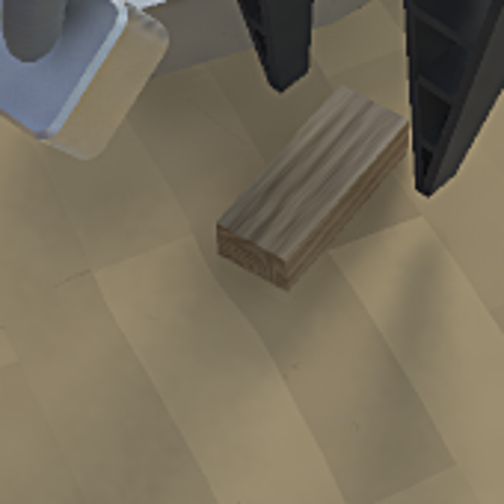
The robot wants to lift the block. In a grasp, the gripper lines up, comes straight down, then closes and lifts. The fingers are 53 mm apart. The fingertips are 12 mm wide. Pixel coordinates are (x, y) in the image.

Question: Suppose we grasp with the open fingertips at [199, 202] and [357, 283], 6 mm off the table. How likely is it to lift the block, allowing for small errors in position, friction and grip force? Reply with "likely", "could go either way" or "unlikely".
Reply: likely
